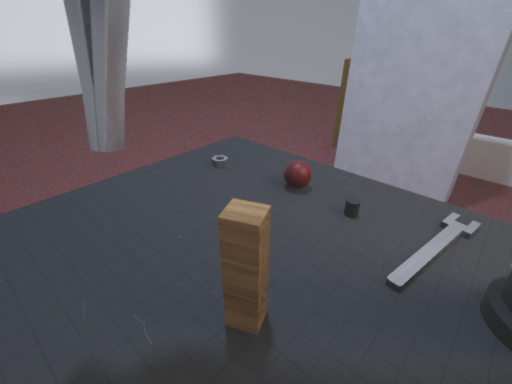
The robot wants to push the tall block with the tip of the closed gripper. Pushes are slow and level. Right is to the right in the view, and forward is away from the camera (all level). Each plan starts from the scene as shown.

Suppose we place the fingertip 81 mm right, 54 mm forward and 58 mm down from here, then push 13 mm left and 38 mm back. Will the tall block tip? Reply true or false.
true

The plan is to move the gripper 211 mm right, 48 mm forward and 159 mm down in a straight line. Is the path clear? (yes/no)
no

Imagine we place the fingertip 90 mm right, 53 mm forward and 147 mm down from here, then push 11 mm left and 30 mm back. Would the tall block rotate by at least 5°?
Yes

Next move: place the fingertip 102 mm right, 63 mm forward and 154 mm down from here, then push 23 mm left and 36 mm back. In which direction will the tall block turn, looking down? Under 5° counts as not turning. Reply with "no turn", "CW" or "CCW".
CW

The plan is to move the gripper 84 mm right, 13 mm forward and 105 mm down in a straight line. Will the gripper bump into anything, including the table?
Yes.
